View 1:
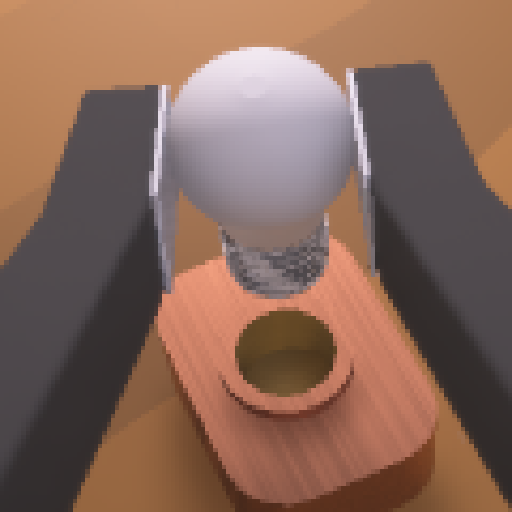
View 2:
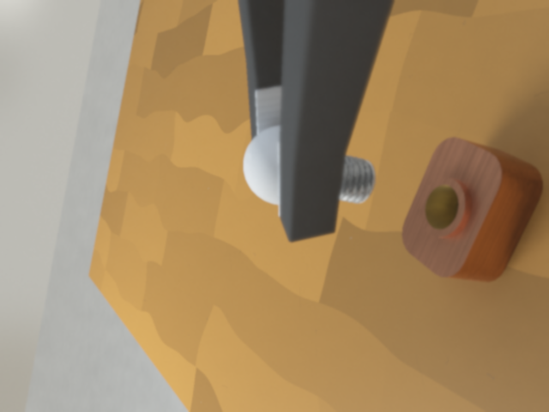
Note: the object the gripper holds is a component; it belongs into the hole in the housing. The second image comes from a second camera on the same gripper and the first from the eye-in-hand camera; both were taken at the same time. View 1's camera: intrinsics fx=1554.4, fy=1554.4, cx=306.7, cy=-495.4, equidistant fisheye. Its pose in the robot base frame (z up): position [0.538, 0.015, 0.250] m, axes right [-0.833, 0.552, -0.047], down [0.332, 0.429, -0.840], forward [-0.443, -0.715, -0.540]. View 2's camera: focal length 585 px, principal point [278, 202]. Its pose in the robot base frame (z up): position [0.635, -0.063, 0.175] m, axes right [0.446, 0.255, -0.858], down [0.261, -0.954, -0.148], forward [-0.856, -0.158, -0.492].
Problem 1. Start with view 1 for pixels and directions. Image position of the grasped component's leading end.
[277, 257]
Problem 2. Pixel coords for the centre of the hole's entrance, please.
[285, 352]
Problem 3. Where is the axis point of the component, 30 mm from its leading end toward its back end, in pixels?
[260, 134]
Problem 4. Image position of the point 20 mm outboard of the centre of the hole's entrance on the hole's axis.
[277, 292]
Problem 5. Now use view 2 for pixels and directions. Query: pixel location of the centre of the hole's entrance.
[441, 207]
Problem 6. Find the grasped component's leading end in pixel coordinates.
[362, 181]
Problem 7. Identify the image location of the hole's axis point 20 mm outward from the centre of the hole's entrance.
[396, 198]
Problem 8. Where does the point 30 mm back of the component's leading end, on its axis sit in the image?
[279, 164]
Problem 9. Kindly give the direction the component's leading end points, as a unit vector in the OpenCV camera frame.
[0.86, 0.14, 0.50]
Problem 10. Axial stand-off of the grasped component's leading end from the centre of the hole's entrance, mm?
36 mm
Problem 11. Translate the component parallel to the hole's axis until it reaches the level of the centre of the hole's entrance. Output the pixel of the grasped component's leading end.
[445, 199]
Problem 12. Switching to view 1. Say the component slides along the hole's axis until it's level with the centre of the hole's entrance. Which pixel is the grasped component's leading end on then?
[292, 369]
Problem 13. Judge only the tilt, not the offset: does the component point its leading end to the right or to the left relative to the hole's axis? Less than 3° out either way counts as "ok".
ok
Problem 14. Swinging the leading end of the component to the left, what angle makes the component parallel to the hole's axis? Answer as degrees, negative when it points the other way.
0
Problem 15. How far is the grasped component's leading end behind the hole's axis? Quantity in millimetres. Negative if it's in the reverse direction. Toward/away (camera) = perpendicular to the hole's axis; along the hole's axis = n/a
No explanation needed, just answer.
-3
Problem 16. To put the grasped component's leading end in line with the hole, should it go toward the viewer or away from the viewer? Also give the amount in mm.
Away, 3 mm
